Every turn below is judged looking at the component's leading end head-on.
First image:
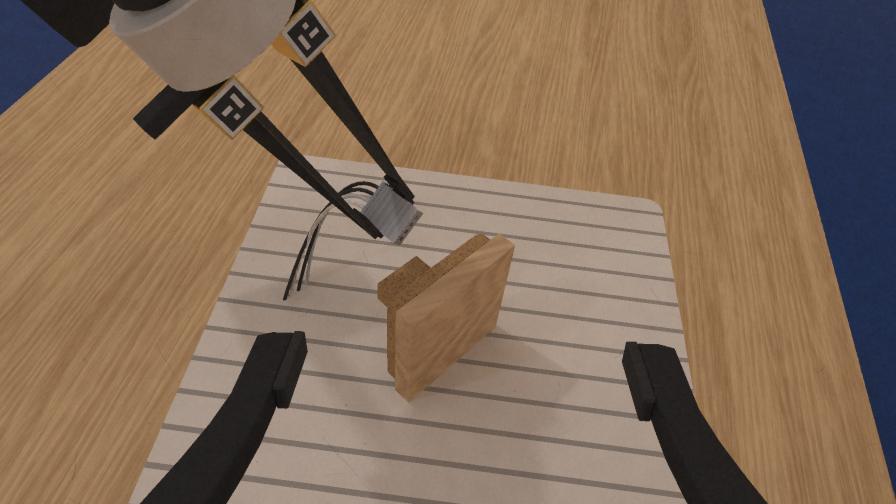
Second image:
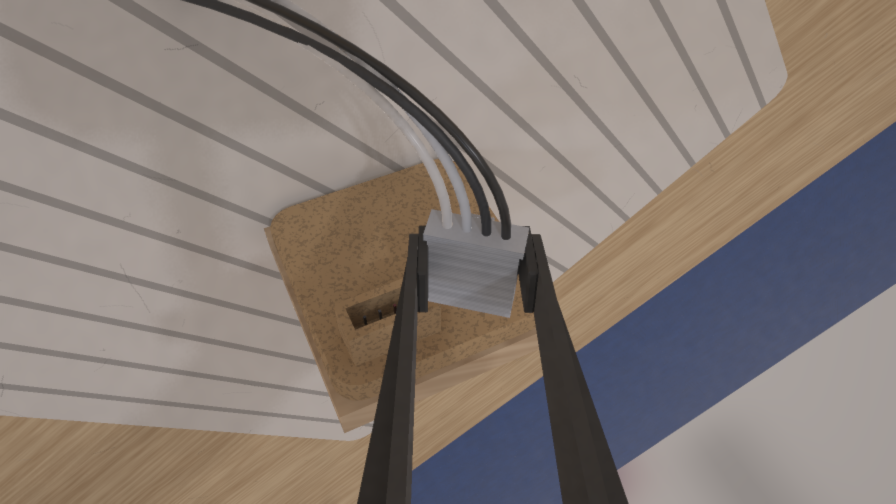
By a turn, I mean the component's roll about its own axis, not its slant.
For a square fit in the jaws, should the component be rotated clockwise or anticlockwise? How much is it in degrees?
14° clockwise
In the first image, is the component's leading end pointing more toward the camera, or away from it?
Toward
